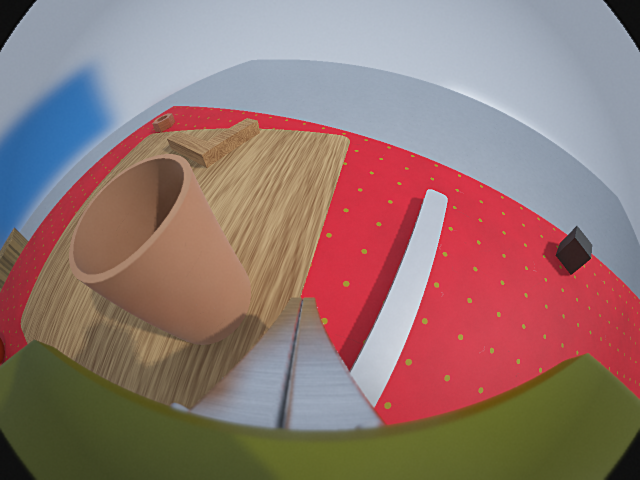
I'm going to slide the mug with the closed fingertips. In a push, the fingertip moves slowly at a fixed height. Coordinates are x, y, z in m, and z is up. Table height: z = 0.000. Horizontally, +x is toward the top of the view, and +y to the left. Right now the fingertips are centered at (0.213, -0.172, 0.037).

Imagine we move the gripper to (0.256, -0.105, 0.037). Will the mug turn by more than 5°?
Yes

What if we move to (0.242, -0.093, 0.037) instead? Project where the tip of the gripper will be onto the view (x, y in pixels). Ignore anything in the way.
(183, 257)

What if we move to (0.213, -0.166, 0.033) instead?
(292, 310)

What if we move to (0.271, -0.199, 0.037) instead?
(348, 218)

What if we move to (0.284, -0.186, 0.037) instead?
(328, 204)

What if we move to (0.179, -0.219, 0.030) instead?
(397, 370)
